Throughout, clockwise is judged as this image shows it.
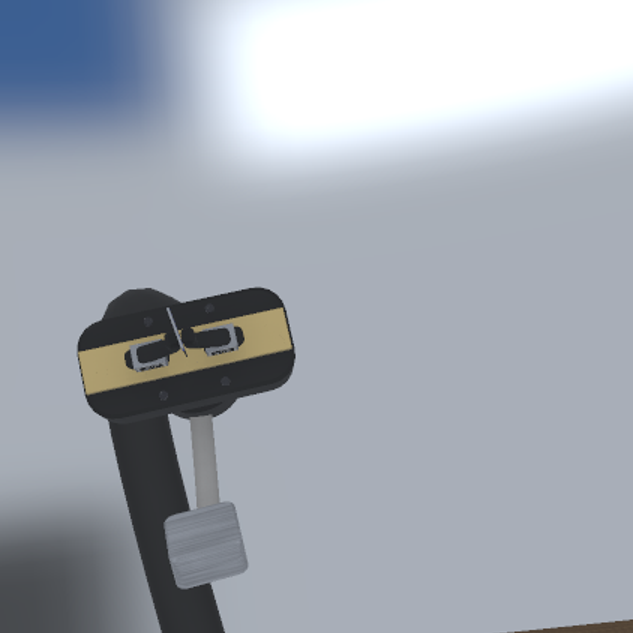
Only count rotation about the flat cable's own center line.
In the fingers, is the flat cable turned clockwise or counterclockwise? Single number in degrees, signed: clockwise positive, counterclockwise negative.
-8

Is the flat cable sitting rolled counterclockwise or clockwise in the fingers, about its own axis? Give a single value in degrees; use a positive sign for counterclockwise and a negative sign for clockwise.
8
